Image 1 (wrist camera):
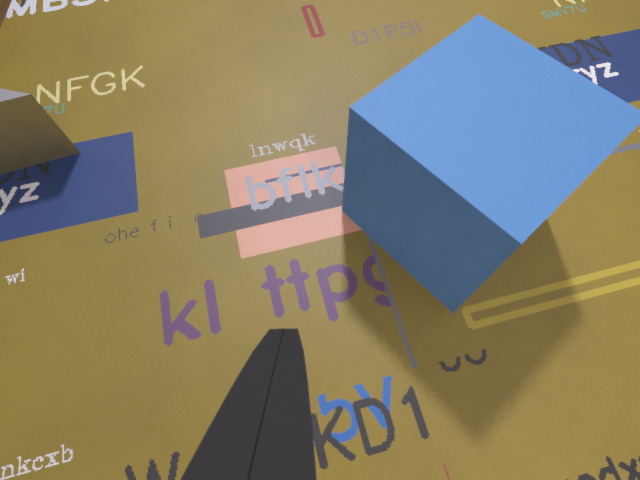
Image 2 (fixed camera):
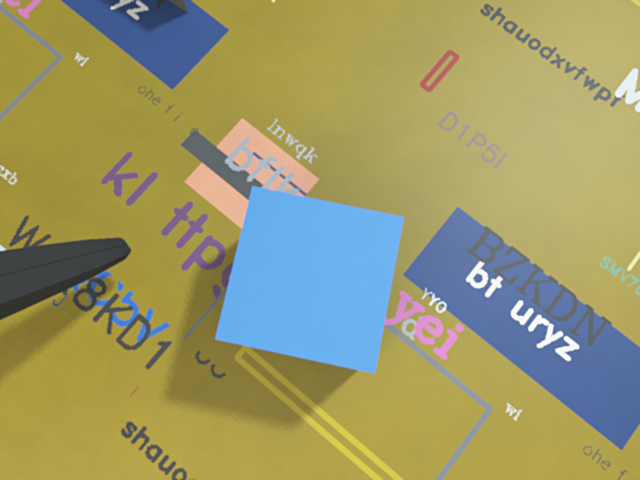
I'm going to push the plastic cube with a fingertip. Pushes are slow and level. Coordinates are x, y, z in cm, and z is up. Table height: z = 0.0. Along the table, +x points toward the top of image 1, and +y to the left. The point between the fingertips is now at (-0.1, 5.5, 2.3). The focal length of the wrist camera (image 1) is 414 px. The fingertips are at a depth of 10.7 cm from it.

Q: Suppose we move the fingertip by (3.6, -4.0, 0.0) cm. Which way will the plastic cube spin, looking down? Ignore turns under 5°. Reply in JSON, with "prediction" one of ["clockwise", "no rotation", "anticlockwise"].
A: {"prediction": "no rotation"}

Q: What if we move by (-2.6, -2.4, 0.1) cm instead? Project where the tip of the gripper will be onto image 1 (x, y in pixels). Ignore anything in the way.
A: (386, 447)
